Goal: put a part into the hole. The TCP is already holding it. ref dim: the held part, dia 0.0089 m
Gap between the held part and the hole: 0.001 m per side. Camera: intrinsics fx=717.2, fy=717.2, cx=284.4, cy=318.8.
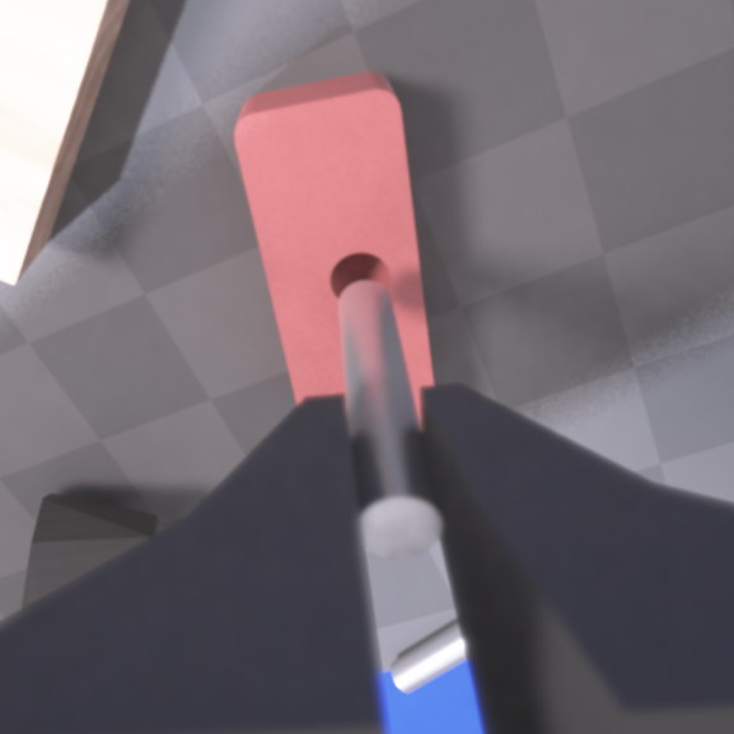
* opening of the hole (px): [360, 280]
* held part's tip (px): [365, 304]
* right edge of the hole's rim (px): [390, 275]
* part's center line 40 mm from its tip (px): [389, 465]
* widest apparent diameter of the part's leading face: 54 px
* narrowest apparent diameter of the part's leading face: 47 px
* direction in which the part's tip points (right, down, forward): [0.02, -0.49, 0.87]
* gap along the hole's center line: 10.5 mm
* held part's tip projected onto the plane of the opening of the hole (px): [361, 276]
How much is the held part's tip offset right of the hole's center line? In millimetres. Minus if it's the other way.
0.3
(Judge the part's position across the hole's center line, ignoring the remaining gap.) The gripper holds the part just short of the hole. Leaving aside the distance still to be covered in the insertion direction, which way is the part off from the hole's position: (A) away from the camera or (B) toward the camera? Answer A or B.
B
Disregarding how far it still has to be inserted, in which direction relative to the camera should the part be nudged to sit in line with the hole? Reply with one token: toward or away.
away
